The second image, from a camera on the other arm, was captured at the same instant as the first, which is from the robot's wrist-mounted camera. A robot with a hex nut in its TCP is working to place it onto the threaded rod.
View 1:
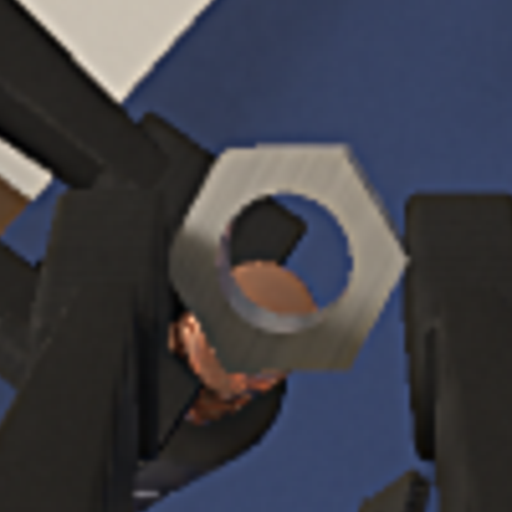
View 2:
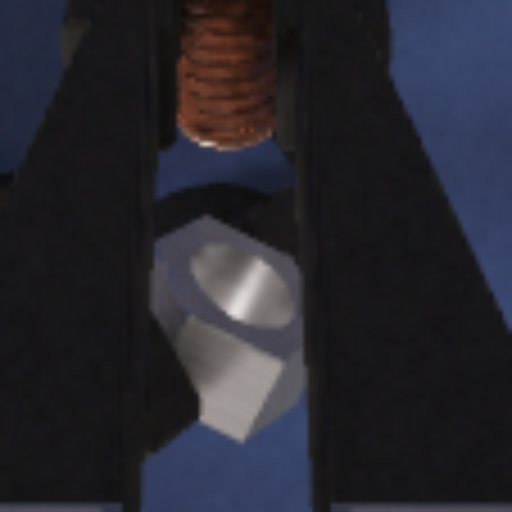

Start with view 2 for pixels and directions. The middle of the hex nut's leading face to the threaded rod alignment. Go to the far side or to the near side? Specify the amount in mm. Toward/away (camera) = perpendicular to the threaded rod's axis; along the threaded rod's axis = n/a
2.7 mm to the far side
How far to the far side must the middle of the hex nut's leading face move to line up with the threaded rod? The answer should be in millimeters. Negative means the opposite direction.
+2.7
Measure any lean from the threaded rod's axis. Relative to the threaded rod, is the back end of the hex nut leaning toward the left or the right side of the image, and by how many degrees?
Toward the left side, 25.2 degrees
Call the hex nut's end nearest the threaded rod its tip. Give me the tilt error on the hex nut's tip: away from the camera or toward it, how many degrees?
Away from the camera, 5.4°
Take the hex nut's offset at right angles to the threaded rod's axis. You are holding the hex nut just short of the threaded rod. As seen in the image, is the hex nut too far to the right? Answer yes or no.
Yes
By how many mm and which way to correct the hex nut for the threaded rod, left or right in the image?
1.4 mm left
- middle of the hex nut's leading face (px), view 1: (292, 249)
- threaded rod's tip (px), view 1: (264, 319)
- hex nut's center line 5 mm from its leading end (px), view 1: (287, 256)
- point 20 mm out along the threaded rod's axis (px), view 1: (325, 273)
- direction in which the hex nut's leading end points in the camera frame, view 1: [0.07, 0.12, 0.99]
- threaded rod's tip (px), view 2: (228, 116)
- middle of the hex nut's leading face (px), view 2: (243, 285)
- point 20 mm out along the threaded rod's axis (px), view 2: (228, 302)
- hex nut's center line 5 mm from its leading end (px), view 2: (219, 329)
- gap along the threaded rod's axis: 15.7 mm
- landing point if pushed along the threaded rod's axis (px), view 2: (243, 135)
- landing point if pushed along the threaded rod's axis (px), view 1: (247, 287)
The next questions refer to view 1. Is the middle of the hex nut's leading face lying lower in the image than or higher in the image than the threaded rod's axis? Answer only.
higher
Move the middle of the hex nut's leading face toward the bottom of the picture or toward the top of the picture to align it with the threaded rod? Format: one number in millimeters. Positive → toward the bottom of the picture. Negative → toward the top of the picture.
+2.6
